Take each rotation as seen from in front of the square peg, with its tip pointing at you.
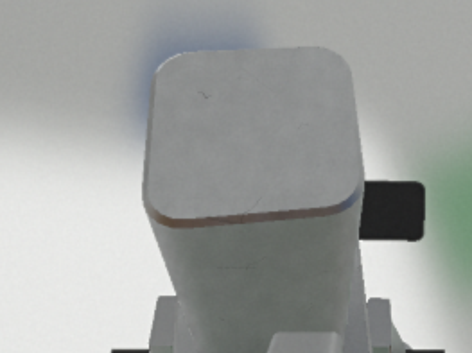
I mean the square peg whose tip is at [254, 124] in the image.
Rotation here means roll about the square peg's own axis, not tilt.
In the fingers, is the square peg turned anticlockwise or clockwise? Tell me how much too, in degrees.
7° anticlockwise
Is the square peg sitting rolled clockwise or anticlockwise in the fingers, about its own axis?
anticlockwise
